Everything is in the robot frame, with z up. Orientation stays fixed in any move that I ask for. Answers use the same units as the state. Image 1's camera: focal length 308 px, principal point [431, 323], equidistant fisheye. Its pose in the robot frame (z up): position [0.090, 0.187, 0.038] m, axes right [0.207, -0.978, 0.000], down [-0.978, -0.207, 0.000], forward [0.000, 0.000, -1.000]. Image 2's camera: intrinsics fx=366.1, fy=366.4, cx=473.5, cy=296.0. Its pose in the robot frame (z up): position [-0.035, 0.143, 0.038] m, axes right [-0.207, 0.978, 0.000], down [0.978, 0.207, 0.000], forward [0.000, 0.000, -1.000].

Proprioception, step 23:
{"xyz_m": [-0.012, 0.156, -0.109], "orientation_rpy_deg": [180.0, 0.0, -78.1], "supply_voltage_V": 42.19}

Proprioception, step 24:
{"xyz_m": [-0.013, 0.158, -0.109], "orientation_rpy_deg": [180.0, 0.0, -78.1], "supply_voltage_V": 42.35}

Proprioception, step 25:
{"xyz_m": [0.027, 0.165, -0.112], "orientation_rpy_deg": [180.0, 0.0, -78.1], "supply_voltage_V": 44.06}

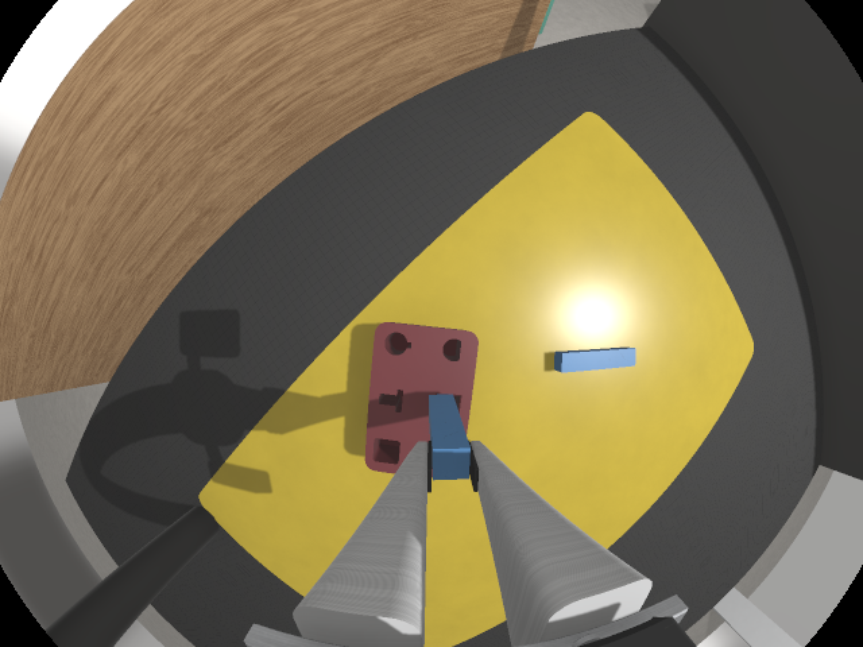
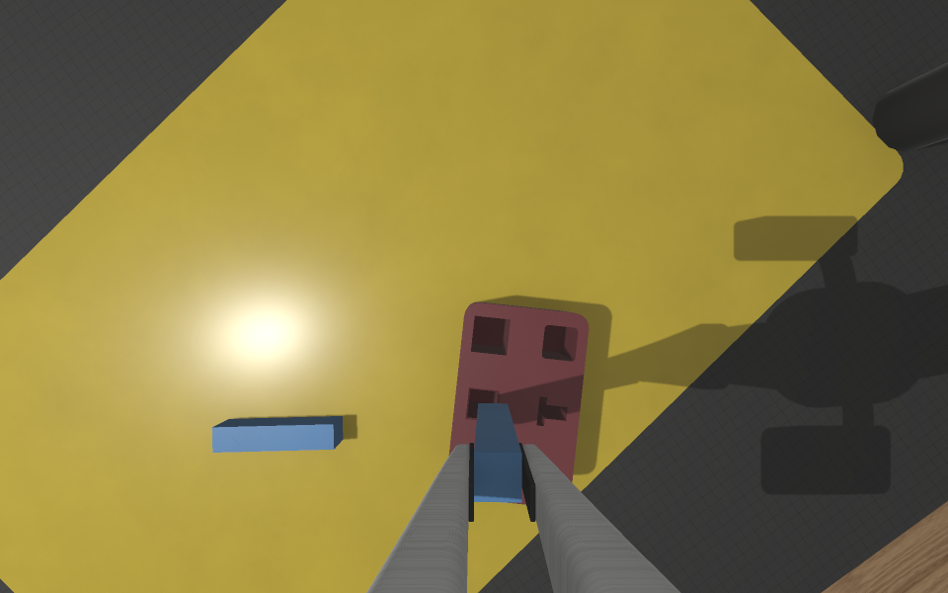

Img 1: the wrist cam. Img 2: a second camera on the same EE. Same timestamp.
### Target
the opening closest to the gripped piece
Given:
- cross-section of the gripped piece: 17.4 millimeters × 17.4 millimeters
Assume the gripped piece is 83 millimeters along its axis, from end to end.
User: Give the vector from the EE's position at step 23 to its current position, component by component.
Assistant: [0.039, 0.009, -0.003]

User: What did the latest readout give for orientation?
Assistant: [180.0, 0.0, -78.1]
